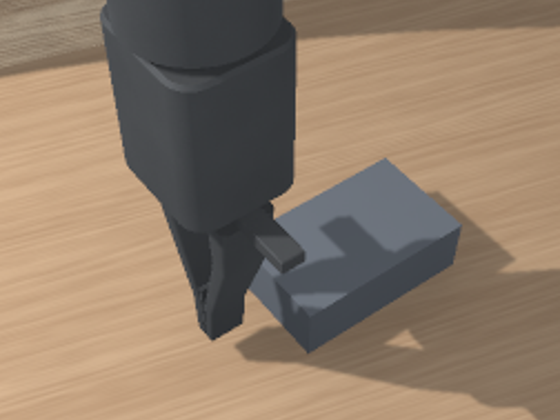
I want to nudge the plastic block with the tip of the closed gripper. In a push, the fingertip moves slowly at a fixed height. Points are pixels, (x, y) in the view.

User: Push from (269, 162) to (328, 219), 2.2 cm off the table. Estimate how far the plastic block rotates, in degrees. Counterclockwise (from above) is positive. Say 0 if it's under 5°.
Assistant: 0
